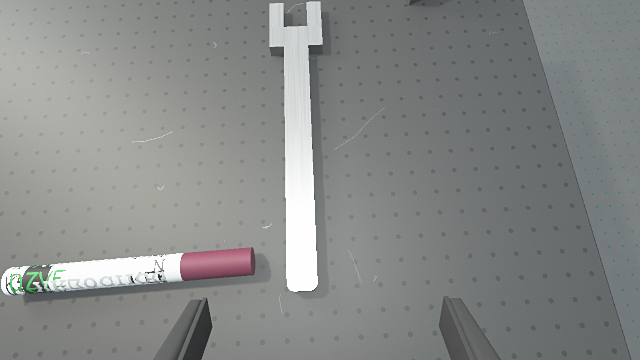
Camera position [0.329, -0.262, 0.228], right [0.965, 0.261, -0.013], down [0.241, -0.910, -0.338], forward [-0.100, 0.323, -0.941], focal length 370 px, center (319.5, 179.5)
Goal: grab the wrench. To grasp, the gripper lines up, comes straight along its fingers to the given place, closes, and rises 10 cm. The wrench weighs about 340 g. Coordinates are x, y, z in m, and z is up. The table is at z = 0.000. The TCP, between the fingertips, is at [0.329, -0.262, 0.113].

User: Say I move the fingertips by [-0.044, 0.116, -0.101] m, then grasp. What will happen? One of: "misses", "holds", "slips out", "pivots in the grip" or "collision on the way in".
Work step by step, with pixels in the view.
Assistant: Open fingertips: [254, 115] and [357, 113]
Their height above the table: 0.012 m
Way in: clear.
The fingers overlap it by 0.004 m from their tips.
Width at the pads: 0.016 m
Once gripped, the pads press on it head-on.
Weight: about 340 g
Center of mass: [298, 116]
The pads can hold that.
Answer: holds
